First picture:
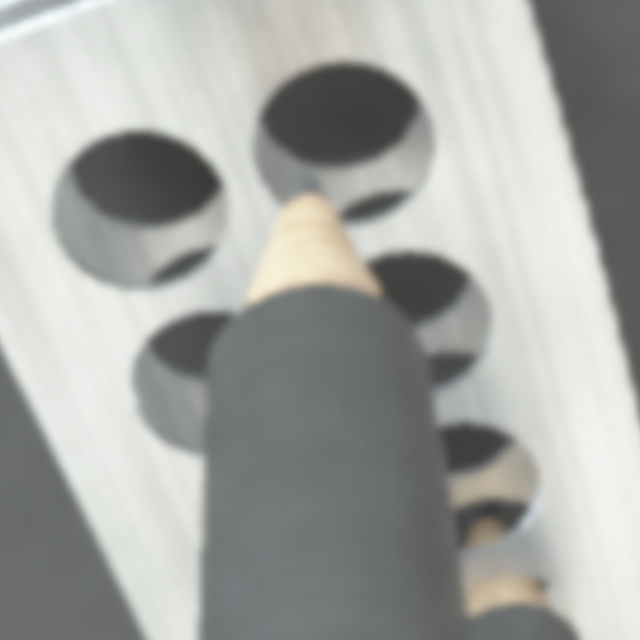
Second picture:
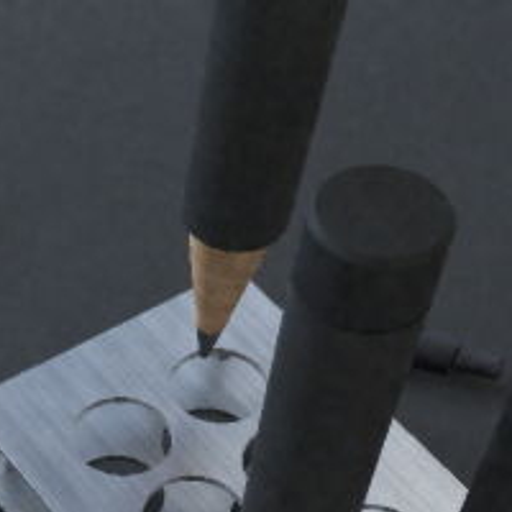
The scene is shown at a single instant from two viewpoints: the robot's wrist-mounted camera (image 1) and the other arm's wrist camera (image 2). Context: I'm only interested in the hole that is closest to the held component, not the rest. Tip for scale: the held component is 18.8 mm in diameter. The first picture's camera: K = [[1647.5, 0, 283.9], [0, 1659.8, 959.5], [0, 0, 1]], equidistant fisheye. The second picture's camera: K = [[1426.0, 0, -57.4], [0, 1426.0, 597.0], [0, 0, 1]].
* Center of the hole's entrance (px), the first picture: (344, 145)
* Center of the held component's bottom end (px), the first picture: (306, 179)
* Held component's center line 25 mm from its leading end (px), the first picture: (313, 296)
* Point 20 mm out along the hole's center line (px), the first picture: (353, 213)
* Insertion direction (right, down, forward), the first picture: [-0.01, -0.74, 0.67]
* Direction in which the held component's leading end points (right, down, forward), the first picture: [-0.02, -0.79, 0.61]
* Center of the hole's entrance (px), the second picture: (218, 385)
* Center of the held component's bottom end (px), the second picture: (203, 354)
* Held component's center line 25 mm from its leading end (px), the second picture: (222, 267)
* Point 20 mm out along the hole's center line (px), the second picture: (231, 314)
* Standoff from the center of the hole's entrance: 10.3 mm
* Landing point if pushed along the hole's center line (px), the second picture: (198, 389)
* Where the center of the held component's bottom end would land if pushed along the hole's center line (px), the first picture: (304, 146)
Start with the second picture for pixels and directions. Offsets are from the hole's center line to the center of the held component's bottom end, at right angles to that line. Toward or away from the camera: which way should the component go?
Away from the camera
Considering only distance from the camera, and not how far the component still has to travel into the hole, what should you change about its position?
Move it farther from the camera
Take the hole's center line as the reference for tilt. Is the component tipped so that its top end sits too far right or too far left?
right
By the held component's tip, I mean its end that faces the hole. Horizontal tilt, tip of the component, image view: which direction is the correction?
Right
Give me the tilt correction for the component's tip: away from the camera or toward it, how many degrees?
Toward the camera, 4°
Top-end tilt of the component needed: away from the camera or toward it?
The top end needs tilting 4° away from the camera.
